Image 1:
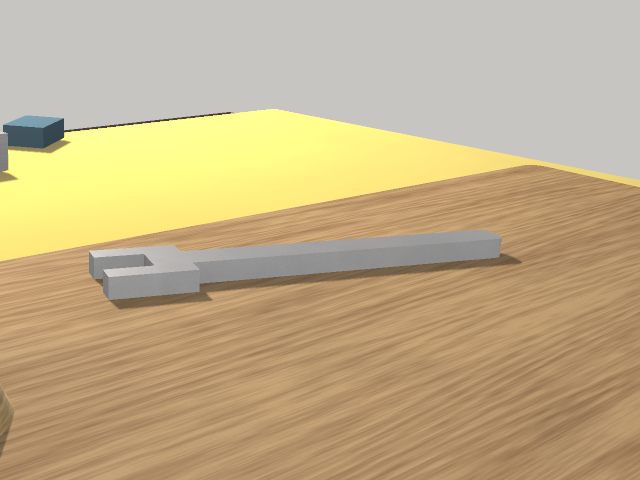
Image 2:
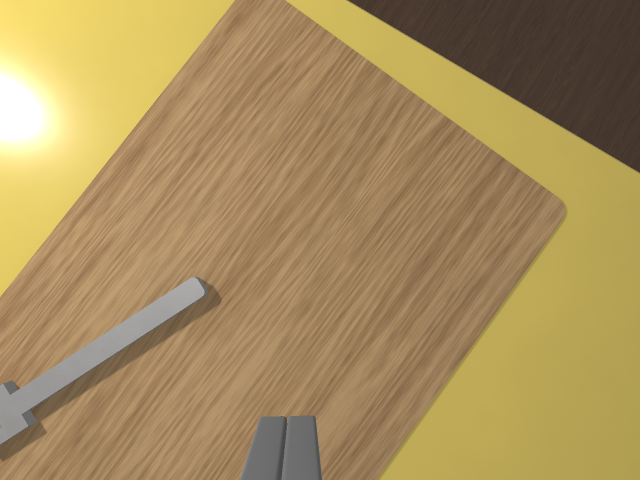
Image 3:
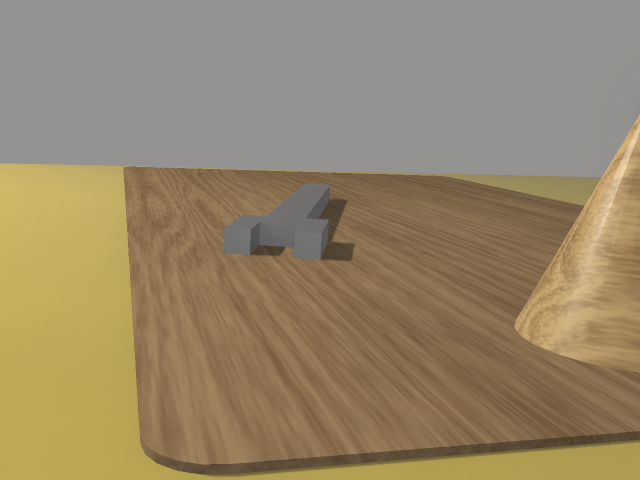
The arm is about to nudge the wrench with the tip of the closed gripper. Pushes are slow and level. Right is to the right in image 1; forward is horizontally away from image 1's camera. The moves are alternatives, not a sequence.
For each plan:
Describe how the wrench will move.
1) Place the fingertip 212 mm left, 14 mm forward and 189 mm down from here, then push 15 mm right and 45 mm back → It slides, and turns counterclockwise by about 20° (seen from above).
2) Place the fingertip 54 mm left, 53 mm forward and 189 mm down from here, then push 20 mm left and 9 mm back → It slides along with almost no turn.
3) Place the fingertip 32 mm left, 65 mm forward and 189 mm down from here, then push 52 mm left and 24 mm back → It slides along with almost no turn.
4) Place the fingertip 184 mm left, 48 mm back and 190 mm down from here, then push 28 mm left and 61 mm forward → It slides, and turns clockwise by about 25° (seen from above).
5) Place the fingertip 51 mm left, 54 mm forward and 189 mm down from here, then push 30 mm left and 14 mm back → It slides along with almost no turn.
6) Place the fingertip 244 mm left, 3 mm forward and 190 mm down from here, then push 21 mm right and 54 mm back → It slides, and turns counterclockwise by about 25° (seen from above).
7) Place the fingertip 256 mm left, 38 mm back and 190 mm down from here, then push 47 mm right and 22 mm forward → It slides along with almost no turn.
